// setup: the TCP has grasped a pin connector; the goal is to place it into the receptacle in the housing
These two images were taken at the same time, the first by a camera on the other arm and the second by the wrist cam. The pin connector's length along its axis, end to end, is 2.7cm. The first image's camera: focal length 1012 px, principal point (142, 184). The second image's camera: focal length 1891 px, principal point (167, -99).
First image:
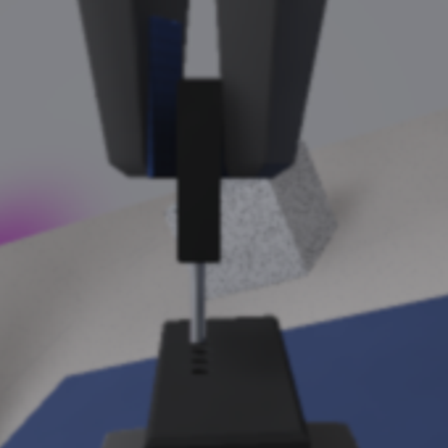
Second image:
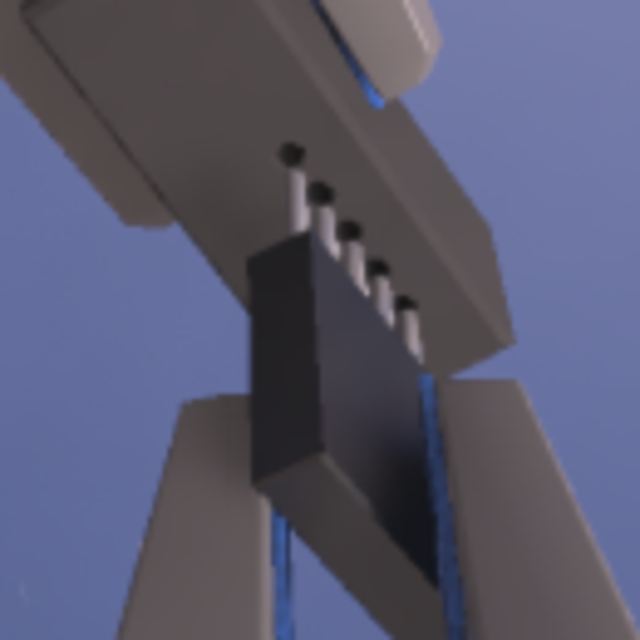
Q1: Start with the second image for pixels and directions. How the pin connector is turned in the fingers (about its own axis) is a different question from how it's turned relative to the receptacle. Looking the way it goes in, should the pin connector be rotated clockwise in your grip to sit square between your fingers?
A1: Yes
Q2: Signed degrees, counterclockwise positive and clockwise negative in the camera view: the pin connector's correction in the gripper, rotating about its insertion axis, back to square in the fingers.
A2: -28°
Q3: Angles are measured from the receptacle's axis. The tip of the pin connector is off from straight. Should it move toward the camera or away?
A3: away
